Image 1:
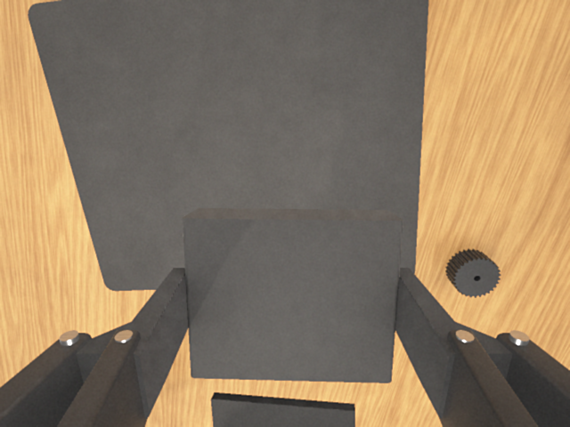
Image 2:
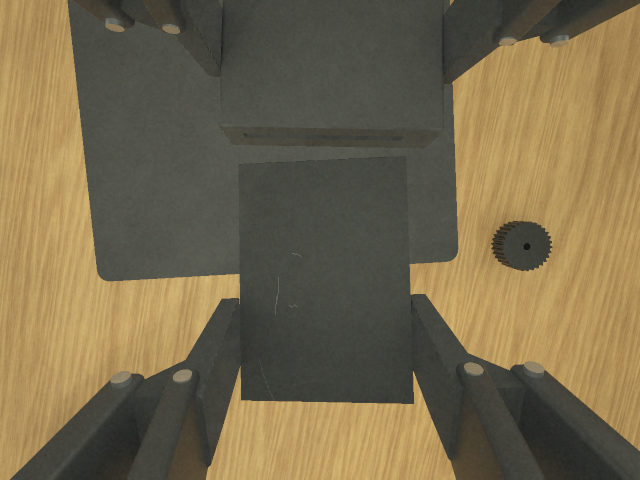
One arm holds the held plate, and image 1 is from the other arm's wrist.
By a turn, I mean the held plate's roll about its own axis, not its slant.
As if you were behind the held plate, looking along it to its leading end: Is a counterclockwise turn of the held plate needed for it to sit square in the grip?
no

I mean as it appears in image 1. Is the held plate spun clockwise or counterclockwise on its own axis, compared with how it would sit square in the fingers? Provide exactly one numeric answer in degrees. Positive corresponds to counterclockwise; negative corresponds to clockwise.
-6.7
